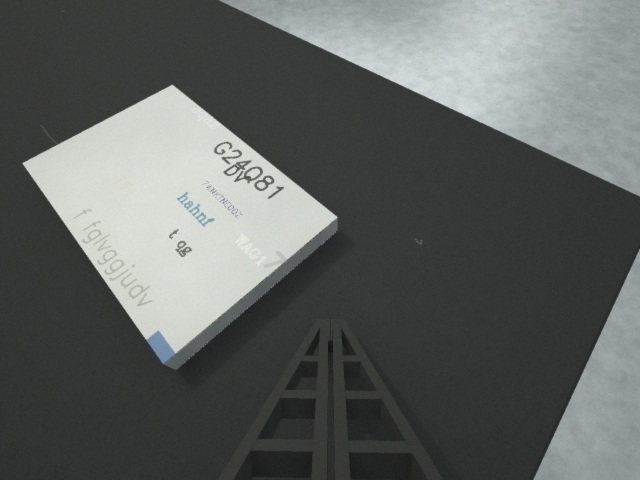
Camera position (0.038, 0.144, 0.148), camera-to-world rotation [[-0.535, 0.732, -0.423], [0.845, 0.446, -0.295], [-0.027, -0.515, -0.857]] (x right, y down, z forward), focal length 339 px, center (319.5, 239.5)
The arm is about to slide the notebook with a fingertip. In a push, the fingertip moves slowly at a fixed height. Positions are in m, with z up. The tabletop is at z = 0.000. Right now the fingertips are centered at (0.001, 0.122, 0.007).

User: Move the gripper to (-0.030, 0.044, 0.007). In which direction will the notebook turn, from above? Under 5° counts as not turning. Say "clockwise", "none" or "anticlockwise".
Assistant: anticlockwise

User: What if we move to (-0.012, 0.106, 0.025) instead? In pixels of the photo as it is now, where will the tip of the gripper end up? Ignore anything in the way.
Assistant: (314, 264)
